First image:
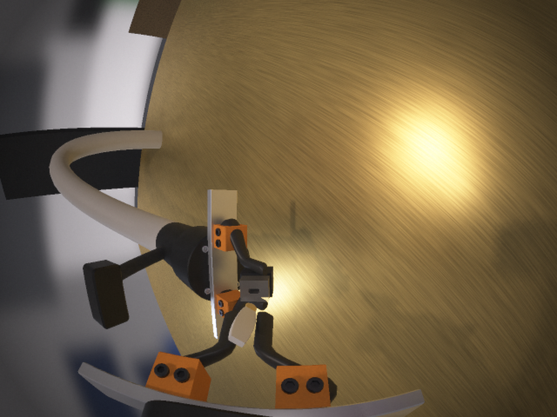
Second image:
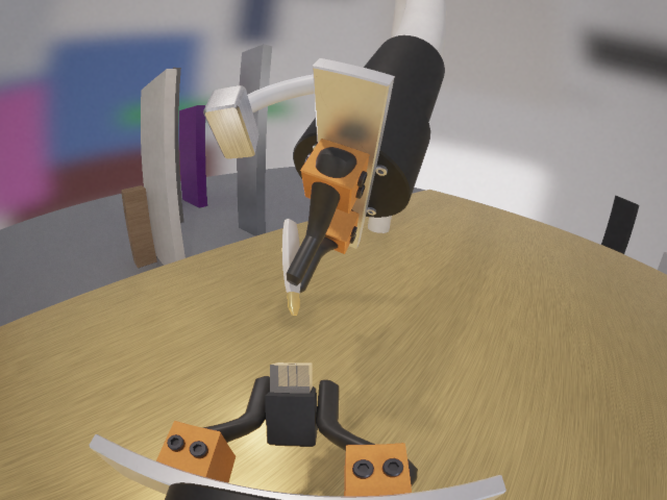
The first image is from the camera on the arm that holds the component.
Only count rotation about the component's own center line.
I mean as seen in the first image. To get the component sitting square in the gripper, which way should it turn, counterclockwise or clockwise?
Counterclockwise
